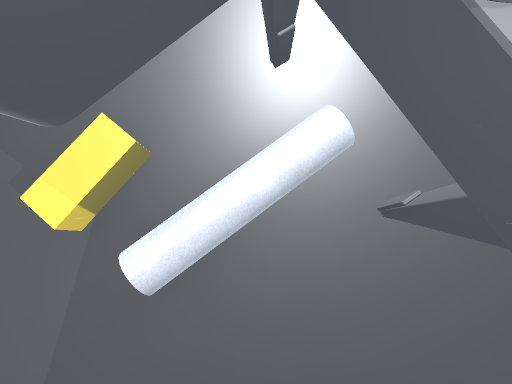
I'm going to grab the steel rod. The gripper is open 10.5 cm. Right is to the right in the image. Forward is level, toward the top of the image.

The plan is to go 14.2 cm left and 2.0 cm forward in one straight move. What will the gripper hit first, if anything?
The steel rod
